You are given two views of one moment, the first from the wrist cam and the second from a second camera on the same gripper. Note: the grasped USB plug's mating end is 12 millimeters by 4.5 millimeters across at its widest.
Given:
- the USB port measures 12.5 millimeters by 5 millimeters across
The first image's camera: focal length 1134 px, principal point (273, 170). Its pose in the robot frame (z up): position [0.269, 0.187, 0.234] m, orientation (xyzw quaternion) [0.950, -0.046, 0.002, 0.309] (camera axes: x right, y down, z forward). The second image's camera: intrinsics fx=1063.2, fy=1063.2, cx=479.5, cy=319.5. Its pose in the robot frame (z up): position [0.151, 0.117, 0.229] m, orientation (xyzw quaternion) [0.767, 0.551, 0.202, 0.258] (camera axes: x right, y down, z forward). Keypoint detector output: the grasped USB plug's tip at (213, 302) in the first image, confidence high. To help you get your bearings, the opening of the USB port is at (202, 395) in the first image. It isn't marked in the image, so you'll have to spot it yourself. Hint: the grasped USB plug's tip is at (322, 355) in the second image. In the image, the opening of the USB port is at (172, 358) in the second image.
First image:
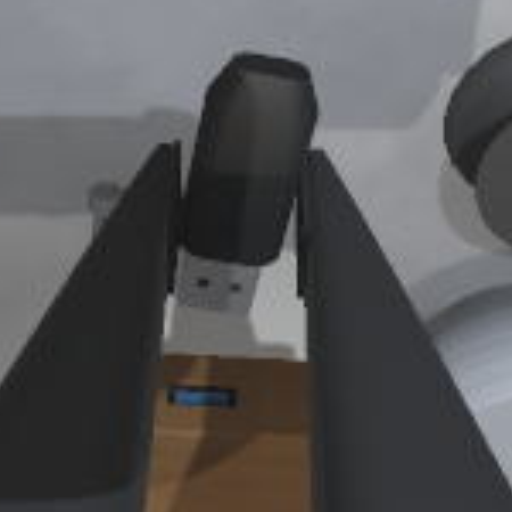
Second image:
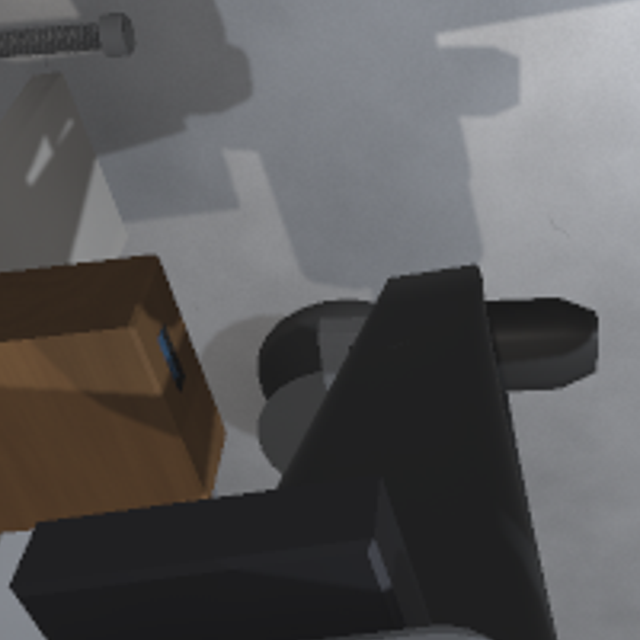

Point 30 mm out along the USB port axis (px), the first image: (214, 271)
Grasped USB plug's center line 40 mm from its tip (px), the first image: (263, 98)
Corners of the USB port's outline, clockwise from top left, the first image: (168, 384), (236, 387), (236, 407), (167, 404)
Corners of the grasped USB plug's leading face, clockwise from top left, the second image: (319, 318), (326, 374), (325, 391), (317, 334)
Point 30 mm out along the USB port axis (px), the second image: (346, 338)
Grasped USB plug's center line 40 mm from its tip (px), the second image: (562, 343)
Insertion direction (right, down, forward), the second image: [-0.99, 0.12, 0.06]
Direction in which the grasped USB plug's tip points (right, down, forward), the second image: [-1.00, 0.05, -0.04]
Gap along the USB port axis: 26.2 mm
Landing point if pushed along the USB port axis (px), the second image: (168, 373)
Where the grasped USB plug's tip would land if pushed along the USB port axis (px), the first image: (202, 410)

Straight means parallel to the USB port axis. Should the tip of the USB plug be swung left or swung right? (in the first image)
It should be swung right.

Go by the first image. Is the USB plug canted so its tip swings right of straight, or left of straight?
Left

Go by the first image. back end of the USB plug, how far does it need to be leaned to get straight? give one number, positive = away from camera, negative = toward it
-2°

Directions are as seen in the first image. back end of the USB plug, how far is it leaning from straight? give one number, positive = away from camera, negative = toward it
+2°

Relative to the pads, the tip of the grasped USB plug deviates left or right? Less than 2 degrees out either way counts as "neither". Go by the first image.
Left

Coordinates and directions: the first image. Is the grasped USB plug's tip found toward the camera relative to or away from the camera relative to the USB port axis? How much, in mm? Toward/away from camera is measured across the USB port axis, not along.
Toward, 3.6 mm

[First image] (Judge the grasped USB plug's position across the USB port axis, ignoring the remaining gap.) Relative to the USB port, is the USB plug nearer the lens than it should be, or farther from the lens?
Nearer

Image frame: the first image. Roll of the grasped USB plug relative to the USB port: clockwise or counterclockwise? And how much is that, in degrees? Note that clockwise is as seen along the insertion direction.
Clockwise, 2 degrees

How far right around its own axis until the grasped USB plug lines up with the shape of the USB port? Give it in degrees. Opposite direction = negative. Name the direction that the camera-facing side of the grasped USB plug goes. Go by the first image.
2

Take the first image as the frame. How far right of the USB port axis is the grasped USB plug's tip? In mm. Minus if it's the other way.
0.4

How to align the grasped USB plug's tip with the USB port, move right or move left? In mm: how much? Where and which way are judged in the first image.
Left, 0.4 mm
